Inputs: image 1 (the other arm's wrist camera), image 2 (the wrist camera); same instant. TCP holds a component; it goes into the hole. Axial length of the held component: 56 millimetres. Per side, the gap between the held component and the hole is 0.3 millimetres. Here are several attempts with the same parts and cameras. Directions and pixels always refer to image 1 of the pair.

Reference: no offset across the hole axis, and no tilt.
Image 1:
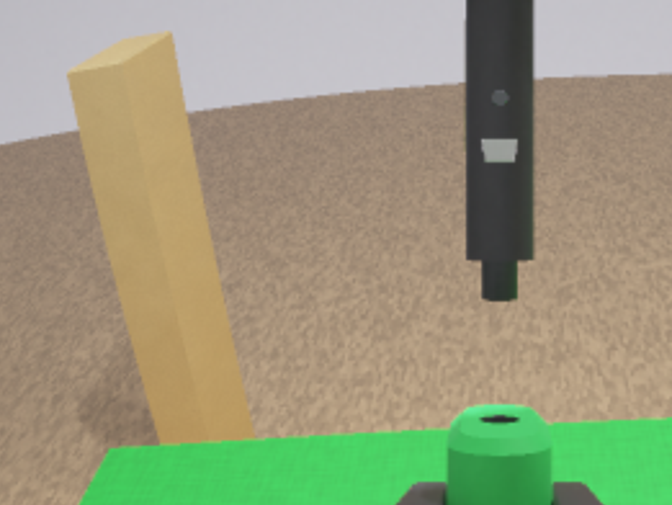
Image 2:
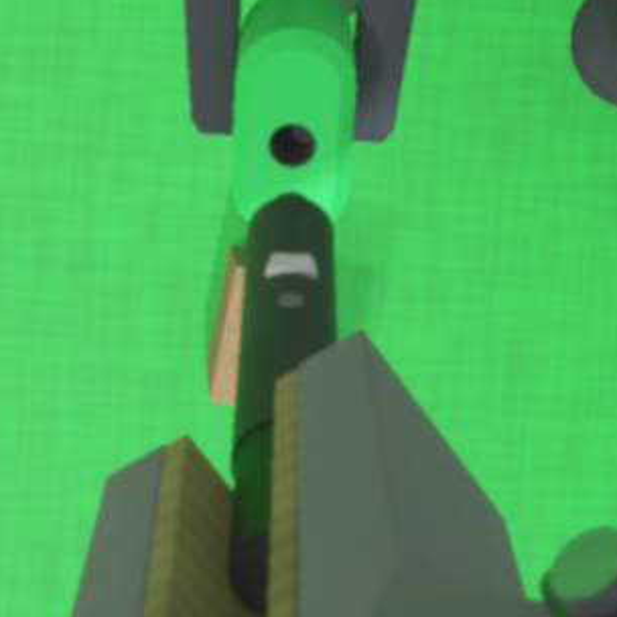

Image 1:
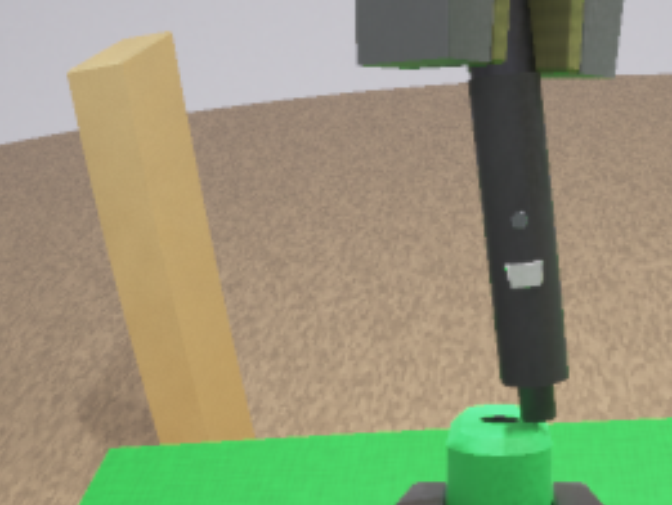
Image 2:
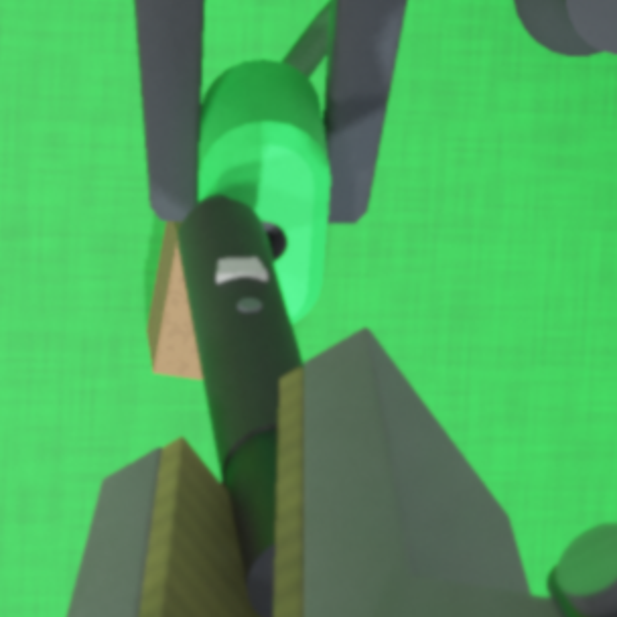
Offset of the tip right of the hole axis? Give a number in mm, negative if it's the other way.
5

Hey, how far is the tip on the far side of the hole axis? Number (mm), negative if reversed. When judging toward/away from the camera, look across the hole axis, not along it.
-4

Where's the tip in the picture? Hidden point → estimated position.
(538, 418)

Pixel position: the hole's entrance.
(499, 419)

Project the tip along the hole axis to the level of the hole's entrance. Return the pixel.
(538, 425)

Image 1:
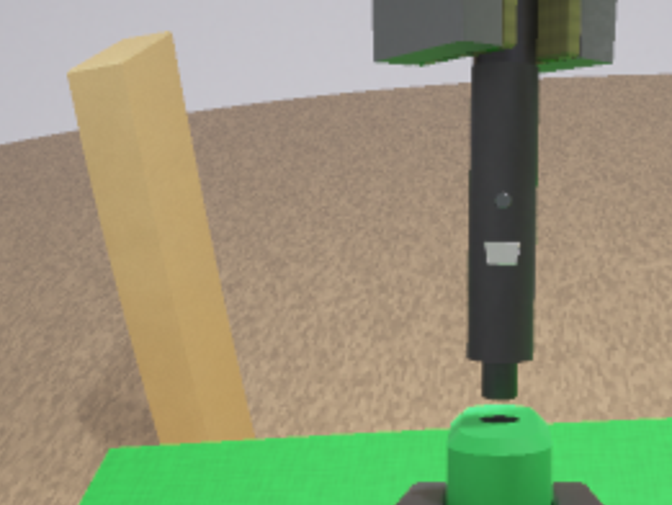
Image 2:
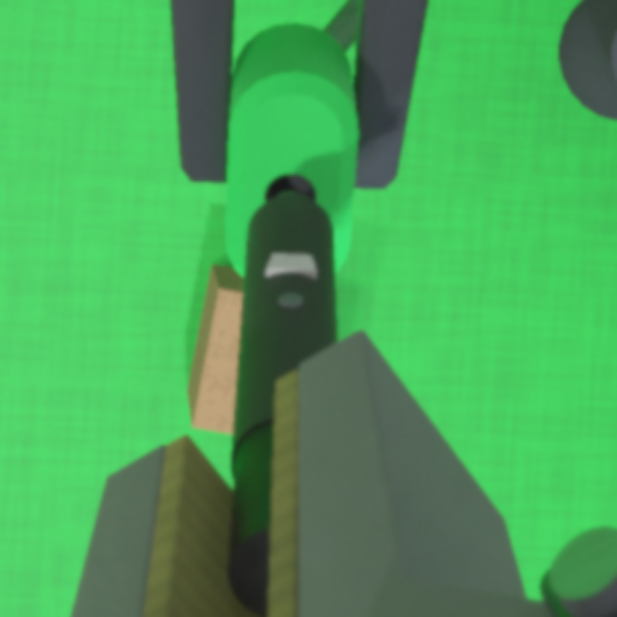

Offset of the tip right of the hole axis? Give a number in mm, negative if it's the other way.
0

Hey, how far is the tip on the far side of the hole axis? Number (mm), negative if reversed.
0

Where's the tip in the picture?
(499, 397)

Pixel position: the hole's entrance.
(499, 419)

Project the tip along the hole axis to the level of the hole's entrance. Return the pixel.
(499, 419)
